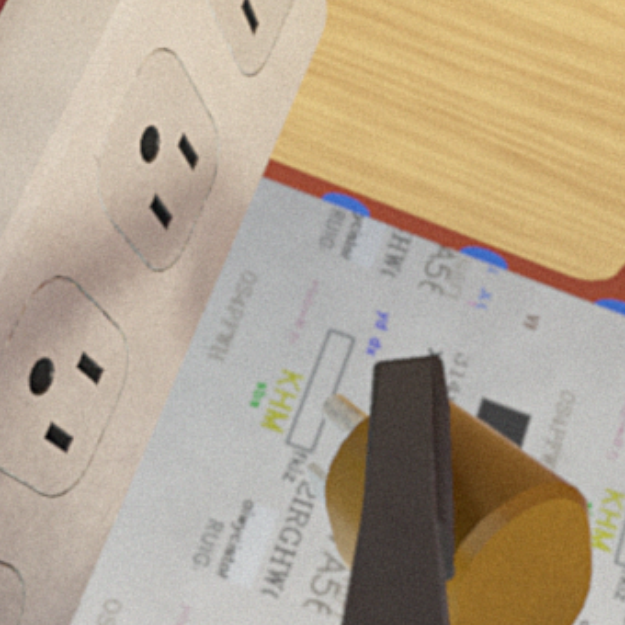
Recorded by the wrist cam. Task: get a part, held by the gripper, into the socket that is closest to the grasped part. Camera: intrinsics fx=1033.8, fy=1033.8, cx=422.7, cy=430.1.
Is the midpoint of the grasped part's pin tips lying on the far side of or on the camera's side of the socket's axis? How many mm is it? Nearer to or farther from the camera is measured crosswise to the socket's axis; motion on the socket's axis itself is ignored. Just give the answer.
12.0 mm to the far side

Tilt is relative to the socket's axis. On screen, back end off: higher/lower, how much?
Lower, 17°

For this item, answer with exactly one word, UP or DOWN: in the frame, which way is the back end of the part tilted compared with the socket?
DOWN

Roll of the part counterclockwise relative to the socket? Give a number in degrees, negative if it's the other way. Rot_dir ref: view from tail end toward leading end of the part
-27

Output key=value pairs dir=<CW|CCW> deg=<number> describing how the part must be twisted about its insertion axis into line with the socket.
dir=CCW deg=27

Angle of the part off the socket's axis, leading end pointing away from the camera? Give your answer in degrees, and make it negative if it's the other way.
30

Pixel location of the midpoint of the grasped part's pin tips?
(339, 435)

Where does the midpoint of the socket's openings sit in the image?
(59, 391)

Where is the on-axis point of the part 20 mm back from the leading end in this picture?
(410, 494)

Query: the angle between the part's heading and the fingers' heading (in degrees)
36

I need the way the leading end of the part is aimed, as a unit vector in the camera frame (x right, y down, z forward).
[-0.58, -0.44, 0.68]

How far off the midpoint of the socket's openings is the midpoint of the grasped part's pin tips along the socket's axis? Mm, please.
43.4 mm

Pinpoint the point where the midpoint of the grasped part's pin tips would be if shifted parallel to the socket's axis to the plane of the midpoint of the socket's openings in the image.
(107, 373)

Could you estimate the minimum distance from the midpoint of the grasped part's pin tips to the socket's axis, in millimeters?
13.0

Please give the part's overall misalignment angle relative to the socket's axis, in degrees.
35
